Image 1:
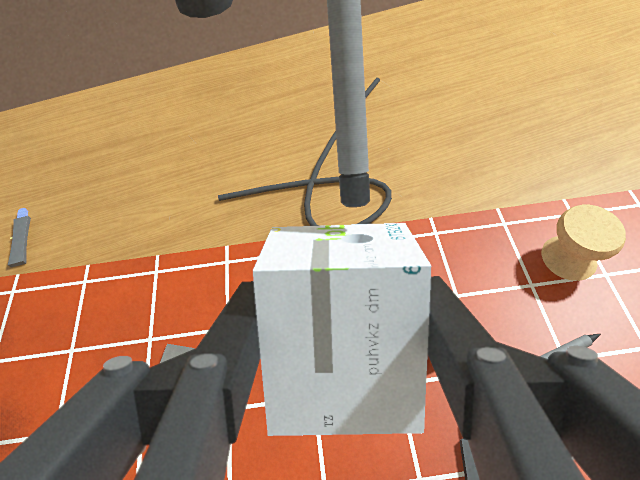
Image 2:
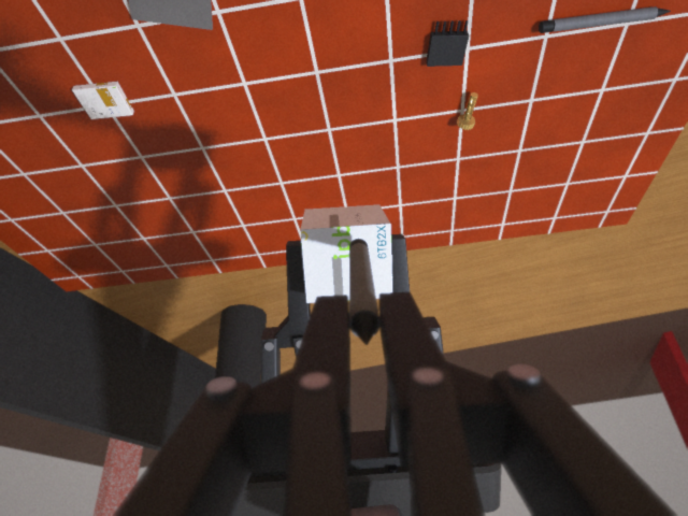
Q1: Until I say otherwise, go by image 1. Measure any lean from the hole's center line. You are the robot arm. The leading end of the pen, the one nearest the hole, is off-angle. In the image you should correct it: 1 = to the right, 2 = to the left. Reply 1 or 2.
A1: 2

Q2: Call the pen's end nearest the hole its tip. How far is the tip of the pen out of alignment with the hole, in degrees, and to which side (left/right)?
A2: 2.6 degrees, right

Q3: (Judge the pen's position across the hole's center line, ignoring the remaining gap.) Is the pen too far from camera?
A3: Yes

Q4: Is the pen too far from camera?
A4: Yes

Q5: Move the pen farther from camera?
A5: No
